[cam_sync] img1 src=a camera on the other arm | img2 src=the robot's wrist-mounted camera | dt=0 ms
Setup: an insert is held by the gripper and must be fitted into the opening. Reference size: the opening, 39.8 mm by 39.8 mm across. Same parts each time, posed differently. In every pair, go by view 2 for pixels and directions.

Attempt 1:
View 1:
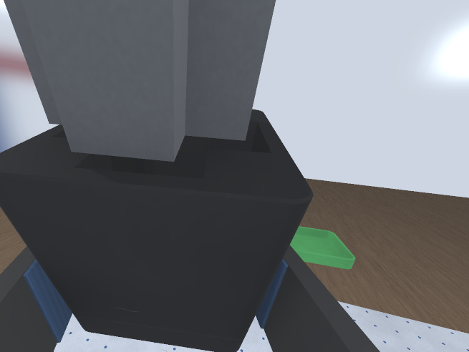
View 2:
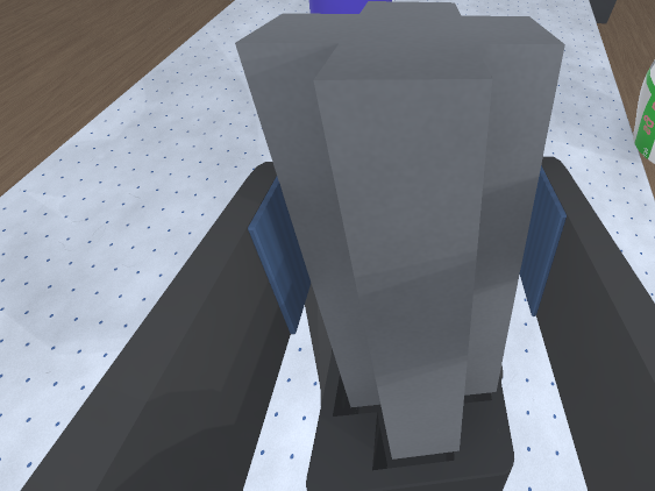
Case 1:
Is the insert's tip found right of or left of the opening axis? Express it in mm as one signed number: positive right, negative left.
2.7

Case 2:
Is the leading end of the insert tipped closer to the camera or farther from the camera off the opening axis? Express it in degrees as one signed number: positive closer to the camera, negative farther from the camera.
1

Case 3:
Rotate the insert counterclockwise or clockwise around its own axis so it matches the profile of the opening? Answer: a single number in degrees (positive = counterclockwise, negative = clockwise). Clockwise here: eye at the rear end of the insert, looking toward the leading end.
0
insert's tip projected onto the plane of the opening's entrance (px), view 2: (424, 369)

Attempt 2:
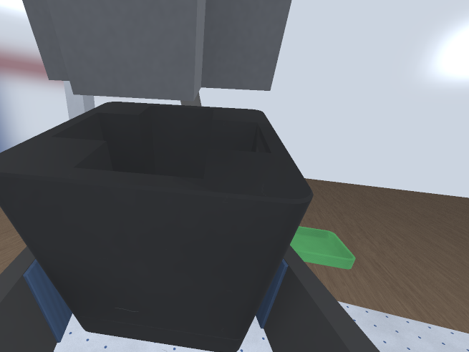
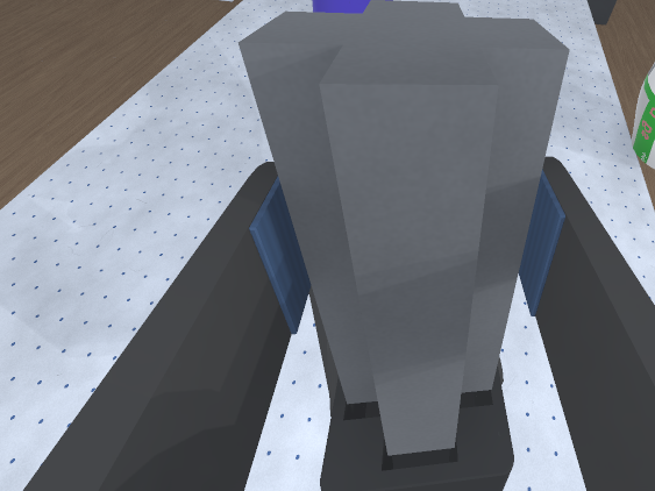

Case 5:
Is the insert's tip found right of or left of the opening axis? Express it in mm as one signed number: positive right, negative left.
0.4

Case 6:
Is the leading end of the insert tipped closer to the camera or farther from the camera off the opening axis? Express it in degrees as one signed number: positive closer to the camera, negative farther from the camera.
0

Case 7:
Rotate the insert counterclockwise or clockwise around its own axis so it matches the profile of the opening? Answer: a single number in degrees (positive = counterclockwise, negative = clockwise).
0
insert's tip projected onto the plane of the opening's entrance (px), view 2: (421, 379)
